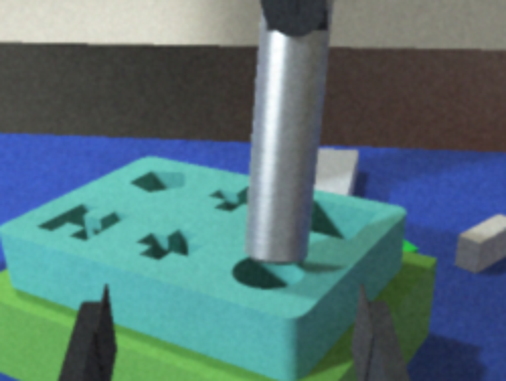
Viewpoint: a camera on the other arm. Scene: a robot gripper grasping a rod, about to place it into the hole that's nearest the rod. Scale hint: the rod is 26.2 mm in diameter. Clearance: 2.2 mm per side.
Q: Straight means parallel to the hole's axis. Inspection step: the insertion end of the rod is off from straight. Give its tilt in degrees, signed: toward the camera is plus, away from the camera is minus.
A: 13°

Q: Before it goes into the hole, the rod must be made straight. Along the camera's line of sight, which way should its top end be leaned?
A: Toward the camera

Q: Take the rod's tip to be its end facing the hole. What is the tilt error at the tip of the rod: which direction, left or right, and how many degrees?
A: Left, 6°

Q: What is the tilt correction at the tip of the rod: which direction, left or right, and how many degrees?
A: Right, 6°

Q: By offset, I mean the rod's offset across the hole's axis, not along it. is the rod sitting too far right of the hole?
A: yes
